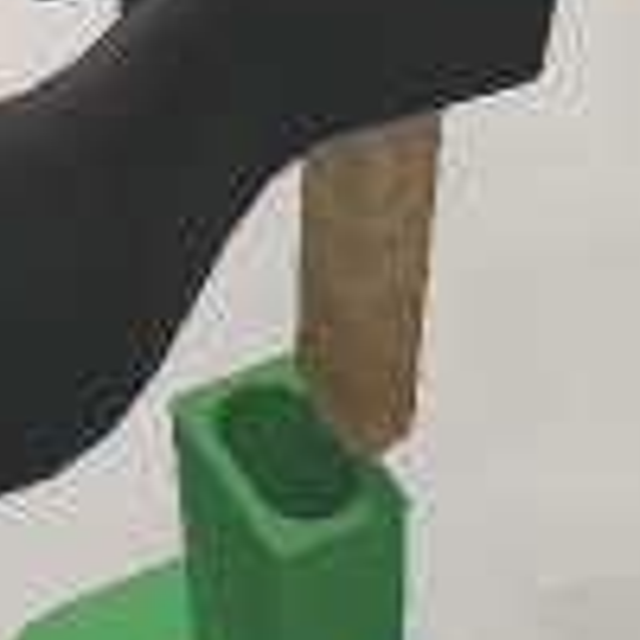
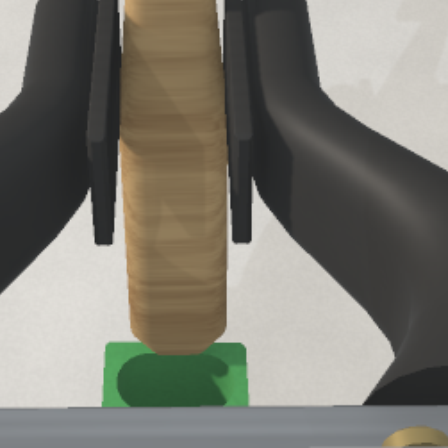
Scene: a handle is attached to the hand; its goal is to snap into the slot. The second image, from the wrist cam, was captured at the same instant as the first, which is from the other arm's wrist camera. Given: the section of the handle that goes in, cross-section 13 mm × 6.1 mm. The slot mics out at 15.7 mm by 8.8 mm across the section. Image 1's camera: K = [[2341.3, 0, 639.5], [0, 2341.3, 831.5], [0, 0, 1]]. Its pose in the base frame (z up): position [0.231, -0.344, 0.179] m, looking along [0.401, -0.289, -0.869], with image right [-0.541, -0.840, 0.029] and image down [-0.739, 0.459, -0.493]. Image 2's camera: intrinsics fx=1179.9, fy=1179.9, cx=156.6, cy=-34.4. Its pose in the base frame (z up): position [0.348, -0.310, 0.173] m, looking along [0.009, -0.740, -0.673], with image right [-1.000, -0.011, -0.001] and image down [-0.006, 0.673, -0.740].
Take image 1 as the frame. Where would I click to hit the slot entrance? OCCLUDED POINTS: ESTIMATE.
(288, 451)
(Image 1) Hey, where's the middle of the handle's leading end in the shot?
(351, 427)
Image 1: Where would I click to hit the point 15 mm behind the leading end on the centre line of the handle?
(360, 289)
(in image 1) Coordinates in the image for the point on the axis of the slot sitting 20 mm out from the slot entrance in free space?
(281, 272)
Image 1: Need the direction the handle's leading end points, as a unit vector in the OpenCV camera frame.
[-0.15, 0.58, 0.80]
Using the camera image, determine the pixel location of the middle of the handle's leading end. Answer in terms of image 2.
(178, 343)
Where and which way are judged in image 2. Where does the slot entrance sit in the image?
(175, 382)
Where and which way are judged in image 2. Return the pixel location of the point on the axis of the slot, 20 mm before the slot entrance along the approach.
(177, 287)
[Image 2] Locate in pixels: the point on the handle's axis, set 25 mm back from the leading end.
(175, 212)
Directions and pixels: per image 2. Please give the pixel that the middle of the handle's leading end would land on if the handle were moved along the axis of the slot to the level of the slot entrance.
(178, 345)
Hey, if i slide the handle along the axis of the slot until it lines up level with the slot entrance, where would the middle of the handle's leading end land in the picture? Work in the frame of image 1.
(351, 430)
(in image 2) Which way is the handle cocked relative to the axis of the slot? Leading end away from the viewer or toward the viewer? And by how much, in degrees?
4° toward
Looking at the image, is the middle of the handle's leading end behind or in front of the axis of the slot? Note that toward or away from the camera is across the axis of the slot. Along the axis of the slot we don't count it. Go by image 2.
behind
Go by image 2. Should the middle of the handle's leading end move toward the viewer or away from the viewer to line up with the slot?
toward
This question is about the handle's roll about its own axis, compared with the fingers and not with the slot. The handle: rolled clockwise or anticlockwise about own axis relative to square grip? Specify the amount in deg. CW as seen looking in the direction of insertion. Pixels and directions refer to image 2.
1° anticlockwise
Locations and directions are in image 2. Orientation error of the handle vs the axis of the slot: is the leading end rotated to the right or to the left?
right
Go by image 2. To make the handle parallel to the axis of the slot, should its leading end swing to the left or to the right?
left
